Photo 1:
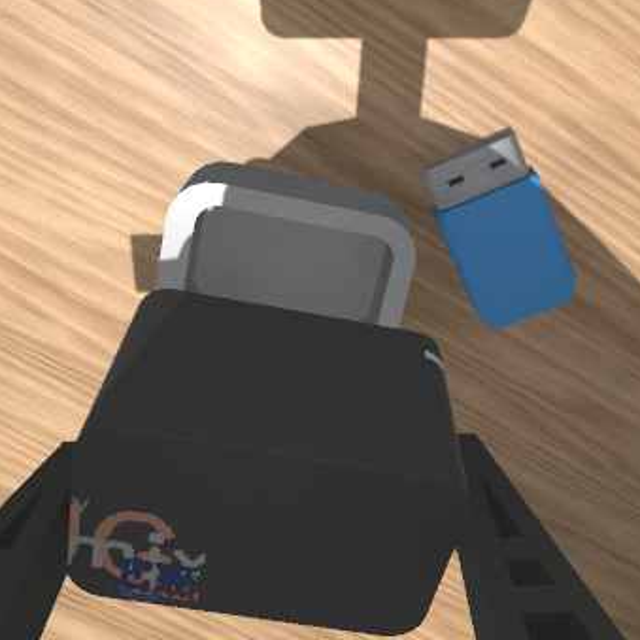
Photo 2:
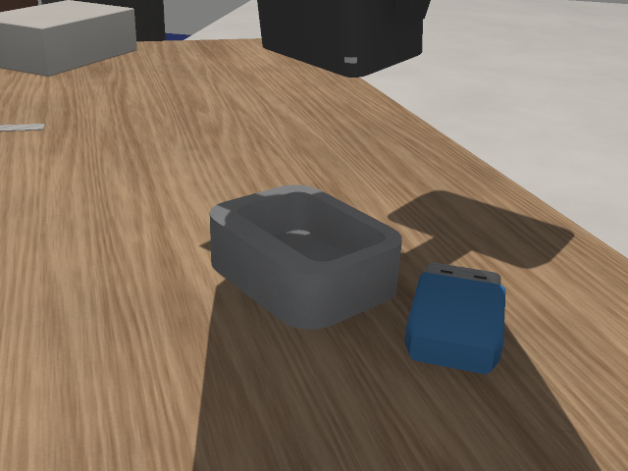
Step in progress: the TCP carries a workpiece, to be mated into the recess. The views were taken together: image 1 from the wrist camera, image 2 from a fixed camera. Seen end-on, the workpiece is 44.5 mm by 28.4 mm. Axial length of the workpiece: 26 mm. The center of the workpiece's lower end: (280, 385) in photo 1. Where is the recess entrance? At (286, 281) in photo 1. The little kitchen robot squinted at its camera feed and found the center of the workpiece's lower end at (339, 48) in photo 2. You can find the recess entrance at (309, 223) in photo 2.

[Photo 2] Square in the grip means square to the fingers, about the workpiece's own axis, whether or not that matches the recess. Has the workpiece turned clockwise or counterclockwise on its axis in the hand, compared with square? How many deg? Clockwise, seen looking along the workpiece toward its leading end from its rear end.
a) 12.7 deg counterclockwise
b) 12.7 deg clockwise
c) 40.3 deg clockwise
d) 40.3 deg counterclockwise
b
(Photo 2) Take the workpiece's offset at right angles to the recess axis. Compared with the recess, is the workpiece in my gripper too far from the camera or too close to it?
It's too far from the camera.
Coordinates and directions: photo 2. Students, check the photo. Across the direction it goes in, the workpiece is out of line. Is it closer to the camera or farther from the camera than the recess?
Farther
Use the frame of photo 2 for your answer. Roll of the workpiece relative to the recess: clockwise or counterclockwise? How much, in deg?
Counterclockwise, 0.3 deg
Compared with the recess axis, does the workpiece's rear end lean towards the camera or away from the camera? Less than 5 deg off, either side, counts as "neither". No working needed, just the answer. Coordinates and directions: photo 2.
Towards
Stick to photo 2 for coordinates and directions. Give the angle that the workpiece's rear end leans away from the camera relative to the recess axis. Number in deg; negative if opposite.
-6.6
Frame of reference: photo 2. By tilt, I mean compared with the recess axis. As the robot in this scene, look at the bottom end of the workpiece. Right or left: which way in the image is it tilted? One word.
right
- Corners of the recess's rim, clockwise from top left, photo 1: (198, 201), (398, 241), (369, 355), (178, 320)
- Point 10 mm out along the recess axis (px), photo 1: (284, 300)
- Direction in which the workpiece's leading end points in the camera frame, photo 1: [0.01, -0.43, 0.90]
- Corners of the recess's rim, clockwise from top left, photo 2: (231, 209), (301, 189), (392, 238), (318, 265)
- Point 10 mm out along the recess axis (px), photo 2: (310, 195)
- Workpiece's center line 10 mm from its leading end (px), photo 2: (337, 14)
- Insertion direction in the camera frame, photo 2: [-0.04, 0.89, 0.45]
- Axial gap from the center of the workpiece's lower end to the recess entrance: 55.2 mm
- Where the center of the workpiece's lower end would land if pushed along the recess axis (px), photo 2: (329, 218)
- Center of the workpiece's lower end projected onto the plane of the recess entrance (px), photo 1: (296, 250)
